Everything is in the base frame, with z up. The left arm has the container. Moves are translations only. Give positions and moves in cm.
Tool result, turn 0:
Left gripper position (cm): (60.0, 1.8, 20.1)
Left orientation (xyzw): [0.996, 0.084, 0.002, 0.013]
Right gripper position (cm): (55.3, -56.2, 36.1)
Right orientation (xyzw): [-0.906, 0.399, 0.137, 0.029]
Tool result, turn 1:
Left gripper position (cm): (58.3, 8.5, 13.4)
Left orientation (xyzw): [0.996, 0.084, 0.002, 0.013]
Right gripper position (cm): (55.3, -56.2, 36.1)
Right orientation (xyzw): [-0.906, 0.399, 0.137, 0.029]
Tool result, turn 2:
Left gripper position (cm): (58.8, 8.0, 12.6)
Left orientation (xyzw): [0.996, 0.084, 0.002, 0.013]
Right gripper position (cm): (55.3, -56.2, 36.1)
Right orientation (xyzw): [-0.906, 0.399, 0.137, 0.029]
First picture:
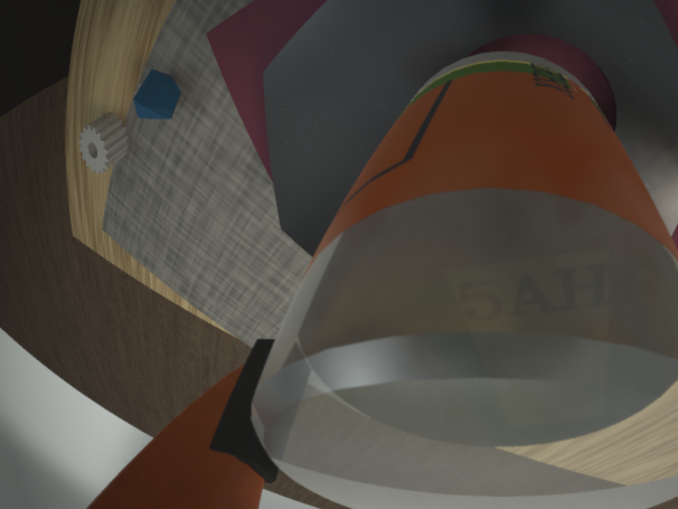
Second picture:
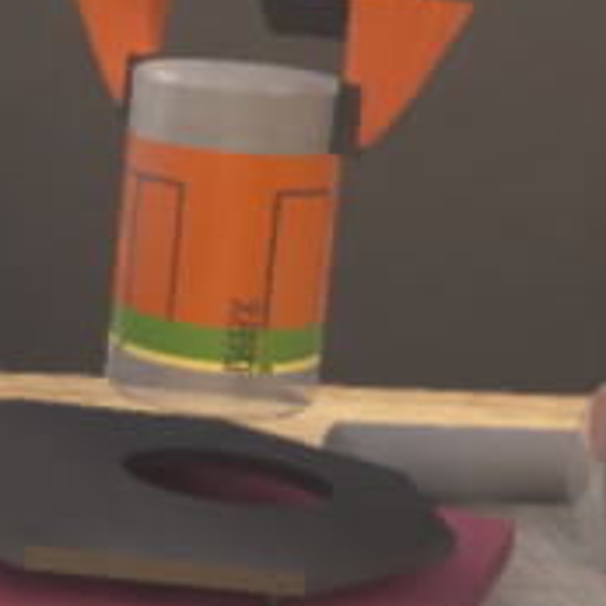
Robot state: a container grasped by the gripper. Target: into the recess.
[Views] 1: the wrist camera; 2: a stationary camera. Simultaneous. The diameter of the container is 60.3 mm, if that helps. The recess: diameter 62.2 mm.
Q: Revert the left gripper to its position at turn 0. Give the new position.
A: (60.0, 1.8, 20.1)

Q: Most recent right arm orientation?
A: [-0.906, 0.399, 0.137, 0.029]
